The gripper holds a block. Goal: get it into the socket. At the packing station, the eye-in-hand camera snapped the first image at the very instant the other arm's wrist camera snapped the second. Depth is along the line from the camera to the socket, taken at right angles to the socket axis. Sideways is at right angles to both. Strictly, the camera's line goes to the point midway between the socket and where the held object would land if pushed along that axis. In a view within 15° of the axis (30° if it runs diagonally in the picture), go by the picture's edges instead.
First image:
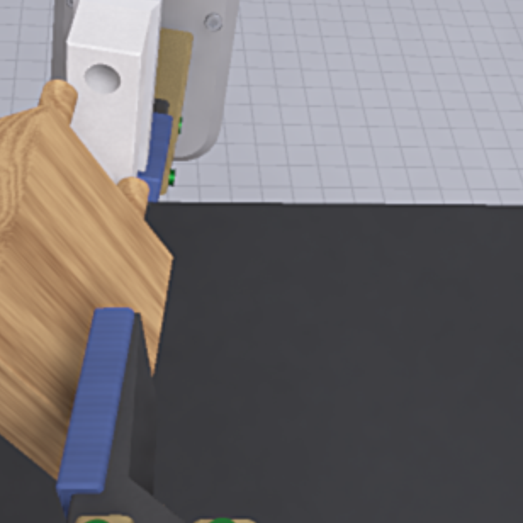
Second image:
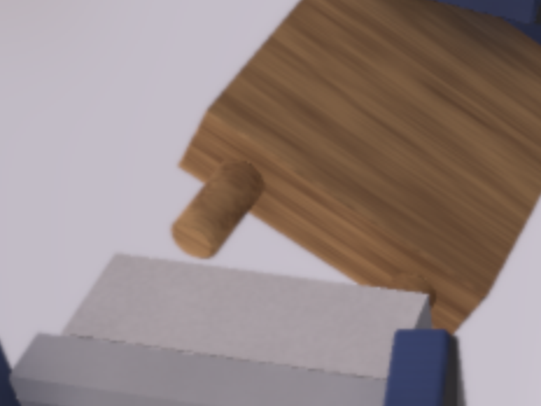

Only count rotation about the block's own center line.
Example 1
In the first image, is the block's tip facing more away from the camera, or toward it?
away

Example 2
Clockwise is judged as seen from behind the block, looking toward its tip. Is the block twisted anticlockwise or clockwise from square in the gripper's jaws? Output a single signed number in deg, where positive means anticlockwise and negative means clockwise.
21
